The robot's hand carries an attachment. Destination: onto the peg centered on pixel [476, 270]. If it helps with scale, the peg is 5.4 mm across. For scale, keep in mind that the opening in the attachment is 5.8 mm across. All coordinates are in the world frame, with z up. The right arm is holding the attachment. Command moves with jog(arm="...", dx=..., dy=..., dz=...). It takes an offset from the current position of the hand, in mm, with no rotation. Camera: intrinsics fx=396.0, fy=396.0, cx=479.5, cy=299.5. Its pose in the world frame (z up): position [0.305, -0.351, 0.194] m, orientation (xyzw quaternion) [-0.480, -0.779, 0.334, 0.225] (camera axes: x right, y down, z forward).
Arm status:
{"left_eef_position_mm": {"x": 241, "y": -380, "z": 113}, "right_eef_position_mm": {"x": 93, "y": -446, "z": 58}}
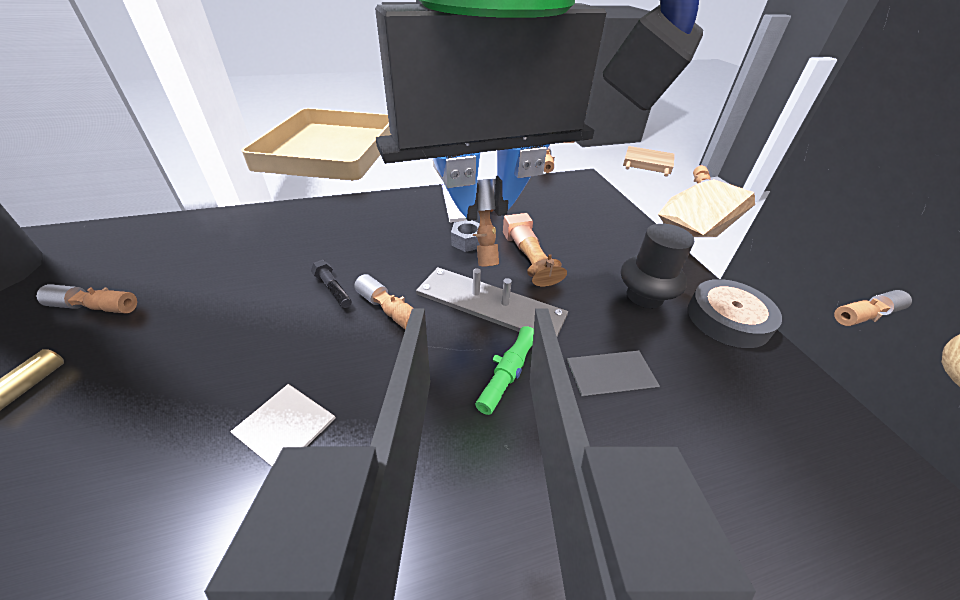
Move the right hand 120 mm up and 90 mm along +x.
jog(arm="right", dx=90, dy=0, dz=120)

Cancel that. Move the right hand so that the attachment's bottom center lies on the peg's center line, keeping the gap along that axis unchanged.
jog(arm="right", dx=6, dy=-6, dz=0)
